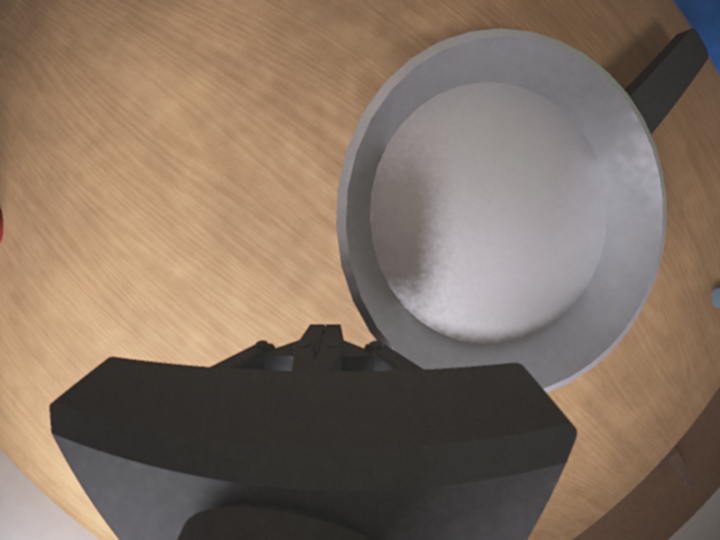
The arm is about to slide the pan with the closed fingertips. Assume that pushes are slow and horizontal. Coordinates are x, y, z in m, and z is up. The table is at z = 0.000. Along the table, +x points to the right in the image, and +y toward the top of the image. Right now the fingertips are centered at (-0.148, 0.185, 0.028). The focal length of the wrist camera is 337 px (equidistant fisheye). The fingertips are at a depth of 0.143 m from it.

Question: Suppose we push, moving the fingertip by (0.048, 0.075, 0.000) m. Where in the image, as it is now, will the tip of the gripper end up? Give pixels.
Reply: (445, 167)

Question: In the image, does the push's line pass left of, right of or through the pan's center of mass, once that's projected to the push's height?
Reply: Left of it

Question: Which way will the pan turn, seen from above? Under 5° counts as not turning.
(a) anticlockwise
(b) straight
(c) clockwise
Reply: c

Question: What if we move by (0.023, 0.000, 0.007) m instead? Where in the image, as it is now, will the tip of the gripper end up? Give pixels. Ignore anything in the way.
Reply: (379, 352)
